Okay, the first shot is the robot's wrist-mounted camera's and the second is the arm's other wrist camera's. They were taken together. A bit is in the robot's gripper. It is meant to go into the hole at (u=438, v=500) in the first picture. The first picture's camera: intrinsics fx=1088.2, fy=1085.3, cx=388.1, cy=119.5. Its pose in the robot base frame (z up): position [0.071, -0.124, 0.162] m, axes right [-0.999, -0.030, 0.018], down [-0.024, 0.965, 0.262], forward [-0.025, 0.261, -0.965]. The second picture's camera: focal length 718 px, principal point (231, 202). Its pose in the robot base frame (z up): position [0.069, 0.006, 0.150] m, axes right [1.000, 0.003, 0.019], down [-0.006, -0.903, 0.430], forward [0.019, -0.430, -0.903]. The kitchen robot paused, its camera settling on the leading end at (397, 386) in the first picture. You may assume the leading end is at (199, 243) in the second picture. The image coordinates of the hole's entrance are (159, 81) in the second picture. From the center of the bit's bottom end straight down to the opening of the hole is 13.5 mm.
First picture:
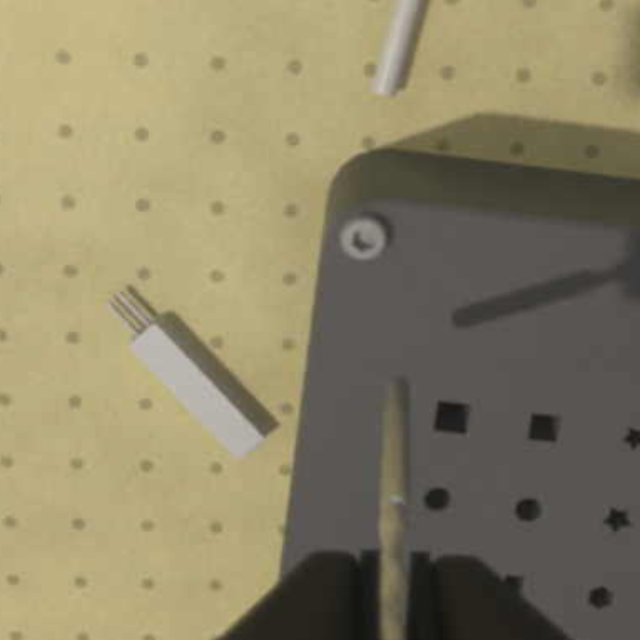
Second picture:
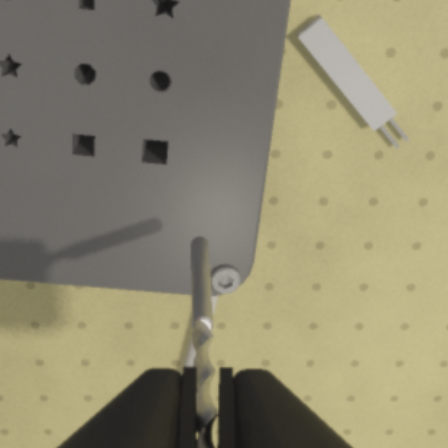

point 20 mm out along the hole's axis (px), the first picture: (447, 594)
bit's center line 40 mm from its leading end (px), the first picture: (392, 607)
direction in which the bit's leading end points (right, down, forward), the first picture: [0.02, -0.27, 0.96]
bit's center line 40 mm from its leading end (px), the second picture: (204, 391)
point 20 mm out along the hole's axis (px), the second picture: (150, 117)
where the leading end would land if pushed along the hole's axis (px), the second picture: (201, 210)
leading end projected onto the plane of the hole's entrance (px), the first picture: (395, 338)
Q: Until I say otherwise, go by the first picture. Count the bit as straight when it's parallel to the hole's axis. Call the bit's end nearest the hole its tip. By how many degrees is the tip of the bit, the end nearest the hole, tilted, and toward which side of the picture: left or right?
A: 2° to the right
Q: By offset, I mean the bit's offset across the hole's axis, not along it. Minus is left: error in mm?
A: -4.2 mm
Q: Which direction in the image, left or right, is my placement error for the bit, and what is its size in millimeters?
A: Left, 4.2 mm
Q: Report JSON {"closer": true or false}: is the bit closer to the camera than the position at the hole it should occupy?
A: {"closer": true}
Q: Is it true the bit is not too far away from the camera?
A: Yes
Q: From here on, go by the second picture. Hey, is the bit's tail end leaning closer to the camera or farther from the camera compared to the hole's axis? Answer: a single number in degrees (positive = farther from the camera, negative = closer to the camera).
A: -1
